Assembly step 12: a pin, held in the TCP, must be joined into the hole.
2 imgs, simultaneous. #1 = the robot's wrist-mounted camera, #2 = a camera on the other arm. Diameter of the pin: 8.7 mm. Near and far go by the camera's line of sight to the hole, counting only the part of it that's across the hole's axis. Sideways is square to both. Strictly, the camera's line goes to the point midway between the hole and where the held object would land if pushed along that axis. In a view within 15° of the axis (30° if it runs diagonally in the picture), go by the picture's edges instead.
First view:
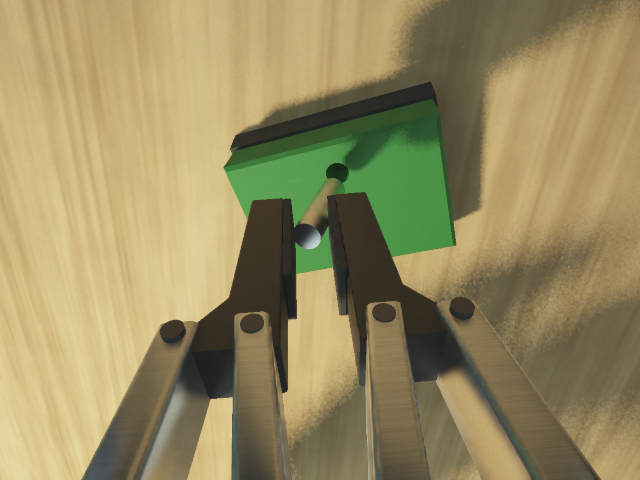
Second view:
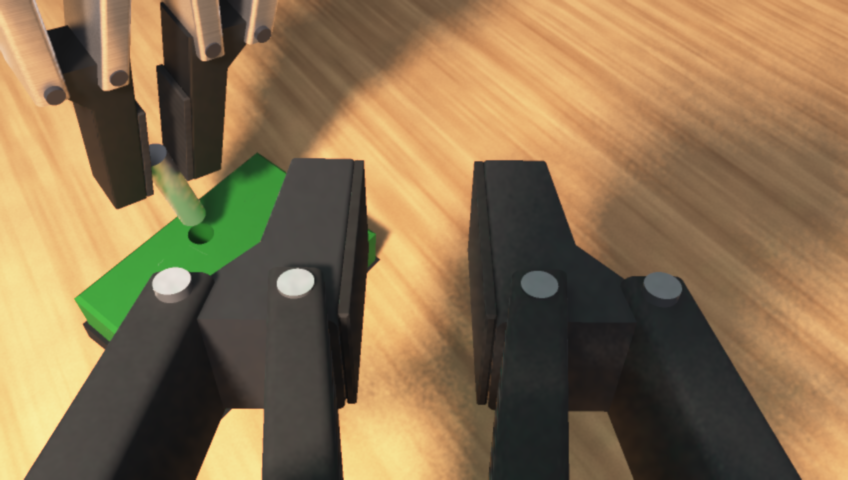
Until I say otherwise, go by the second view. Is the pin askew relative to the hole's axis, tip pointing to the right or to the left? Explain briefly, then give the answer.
Tip at (193, 215)
30 mm back along its center line: (156, 161)
If it were straight, that would be at (175, 155)
The difference has a component of 19.3 px to the left
At about 3.48 px/mm, that's 19.3 / 3.48 = 5.5 mm
Its back end leans asin(5.5 / 30) = 11° that way, so its tip points to the right
So: Right
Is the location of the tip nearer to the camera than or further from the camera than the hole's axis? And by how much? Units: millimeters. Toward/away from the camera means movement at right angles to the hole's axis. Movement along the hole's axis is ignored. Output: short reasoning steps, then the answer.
The second view: tip at (193, 215), hole at (201, 233)
The first view: tip at (333, 189), hole at (337, 173)
Let g be the gap along the axis, d the offset away from the second view's camera, and s the offset to the right in the second view
s ≈ -0.7 mm
In the second view it looks 6.7 mm out along the axis: 0.6 g + 0.8 d = 6.7
In the first view it looks 5.7 mm out along the axis: 0.43 g - 0.89 d + 0.14 s = 5.7
Solving: g = 12.1 mm, d = -0.7 mm
So: Nearer, 0.7 mm
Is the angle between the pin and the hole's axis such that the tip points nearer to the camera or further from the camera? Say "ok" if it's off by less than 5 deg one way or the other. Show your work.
Tip at (193, 215)
30 mm back along its center line: (156, 161)
If it were straight, that would be at (175, 155)
The difference has a component of 0.1 px nearer to the camera
At about 2.5 px/mm, that's 0.1 / 2.5 = 0.0 mm
Its back end leans asin(0.0 / 30) = 0° that way
So: ok
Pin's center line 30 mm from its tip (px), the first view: (309, 230)
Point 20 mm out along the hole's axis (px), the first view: (334, 198)
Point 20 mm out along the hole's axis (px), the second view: (190, 198)
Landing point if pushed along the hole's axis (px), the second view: (199, 235)
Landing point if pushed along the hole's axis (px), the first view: (335, 174)
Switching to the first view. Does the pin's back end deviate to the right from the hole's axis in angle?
No
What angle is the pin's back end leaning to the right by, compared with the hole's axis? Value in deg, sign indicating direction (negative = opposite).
-11
